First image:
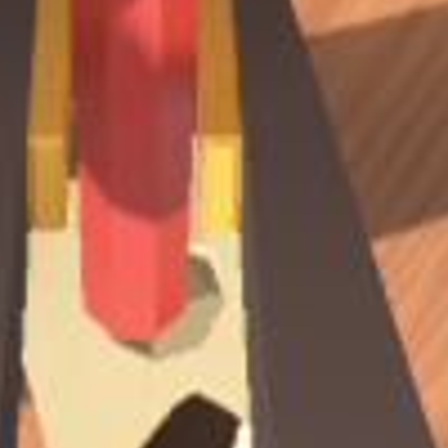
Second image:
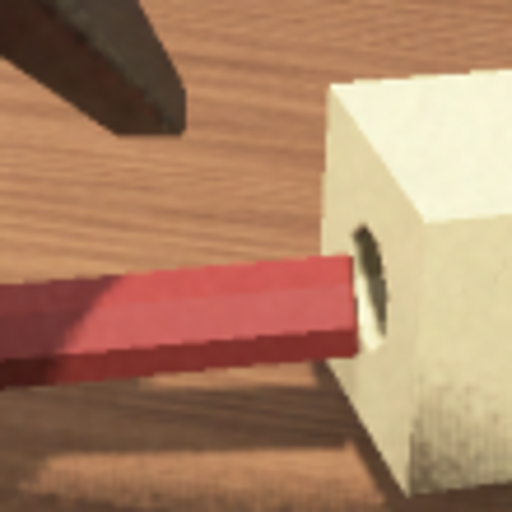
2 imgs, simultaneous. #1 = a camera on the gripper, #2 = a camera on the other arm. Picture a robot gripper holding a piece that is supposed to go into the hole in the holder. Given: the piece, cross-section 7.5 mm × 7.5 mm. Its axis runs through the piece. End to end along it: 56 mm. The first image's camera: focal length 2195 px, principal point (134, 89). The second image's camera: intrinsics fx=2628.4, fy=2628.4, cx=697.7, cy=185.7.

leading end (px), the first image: (134, 293)
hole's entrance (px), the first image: (160, 296)
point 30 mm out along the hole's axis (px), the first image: (45, 165)
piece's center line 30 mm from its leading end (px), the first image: (134, 55)
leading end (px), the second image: (356, 304)
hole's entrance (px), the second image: (367, 286)
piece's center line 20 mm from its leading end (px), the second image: (76, 330)
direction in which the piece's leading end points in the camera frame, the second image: [0.99, -0.09, 0.09]
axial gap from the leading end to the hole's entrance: 0.13 cm
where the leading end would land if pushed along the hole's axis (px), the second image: (373, 302)
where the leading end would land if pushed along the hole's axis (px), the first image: (138, 297)

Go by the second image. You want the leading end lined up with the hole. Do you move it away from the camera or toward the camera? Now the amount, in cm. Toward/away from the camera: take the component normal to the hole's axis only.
away, 0.11 cm

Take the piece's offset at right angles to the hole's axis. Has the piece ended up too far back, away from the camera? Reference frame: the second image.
No

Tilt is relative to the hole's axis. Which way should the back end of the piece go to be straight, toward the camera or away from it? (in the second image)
Toward the camera, by 19°.

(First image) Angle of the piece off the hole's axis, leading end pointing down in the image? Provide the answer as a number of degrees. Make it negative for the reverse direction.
13

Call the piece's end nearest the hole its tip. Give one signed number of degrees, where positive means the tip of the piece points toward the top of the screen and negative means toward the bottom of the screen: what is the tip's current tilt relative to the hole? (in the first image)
-13
